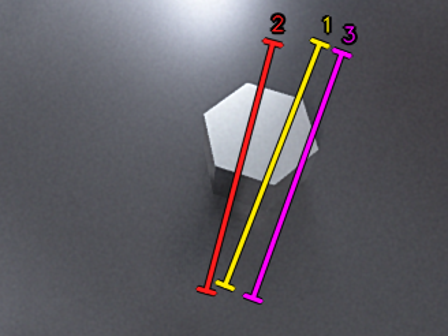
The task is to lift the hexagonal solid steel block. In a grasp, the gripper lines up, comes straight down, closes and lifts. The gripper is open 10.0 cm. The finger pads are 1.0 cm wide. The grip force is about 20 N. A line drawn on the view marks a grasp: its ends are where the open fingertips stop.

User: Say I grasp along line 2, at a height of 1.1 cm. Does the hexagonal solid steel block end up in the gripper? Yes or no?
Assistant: Yes
